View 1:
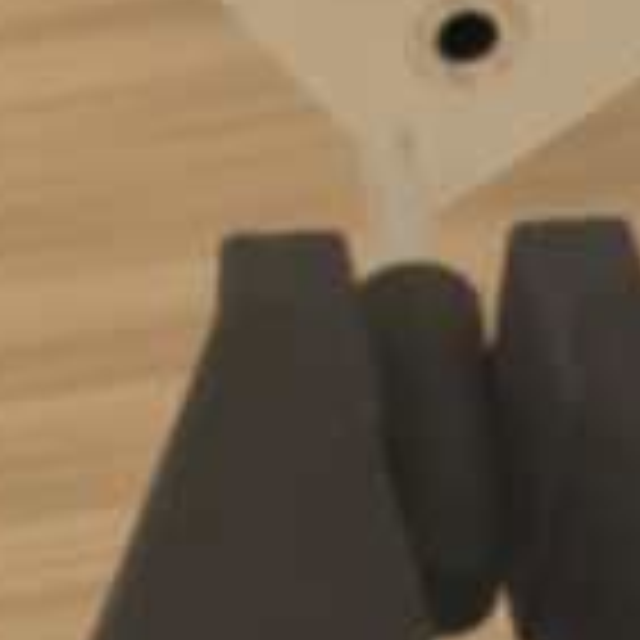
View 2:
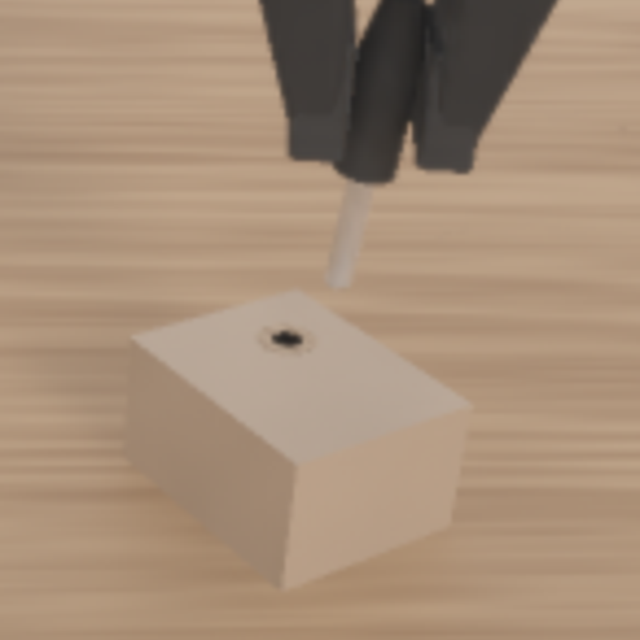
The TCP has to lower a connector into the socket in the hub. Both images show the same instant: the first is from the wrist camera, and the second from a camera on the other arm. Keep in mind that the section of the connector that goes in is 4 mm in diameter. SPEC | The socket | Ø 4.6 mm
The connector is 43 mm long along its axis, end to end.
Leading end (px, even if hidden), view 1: (390, 149)
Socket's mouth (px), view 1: (466, 36)
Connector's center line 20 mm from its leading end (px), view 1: (414, 337)
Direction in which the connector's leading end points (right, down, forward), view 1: [0.05, -0.48, 0.87]
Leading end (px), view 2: (336, 285)
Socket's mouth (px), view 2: (286, 339)
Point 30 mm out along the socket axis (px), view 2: (309, 143)
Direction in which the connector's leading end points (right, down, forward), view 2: [-0.13, 0.79, 0.60]
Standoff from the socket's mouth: 7 mm
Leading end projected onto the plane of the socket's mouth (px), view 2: (331, 329)
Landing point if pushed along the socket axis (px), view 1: (373, 88)
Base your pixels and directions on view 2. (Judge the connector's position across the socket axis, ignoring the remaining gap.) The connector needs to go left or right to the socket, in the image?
Left
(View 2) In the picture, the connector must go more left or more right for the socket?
More left
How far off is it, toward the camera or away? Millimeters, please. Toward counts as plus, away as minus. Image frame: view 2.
-4 mm
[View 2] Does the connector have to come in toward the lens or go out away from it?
in
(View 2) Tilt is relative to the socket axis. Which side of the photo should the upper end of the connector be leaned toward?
The left.
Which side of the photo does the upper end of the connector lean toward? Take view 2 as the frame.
The right.
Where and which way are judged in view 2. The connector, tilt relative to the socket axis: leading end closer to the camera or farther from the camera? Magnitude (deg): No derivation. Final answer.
0.9° farther
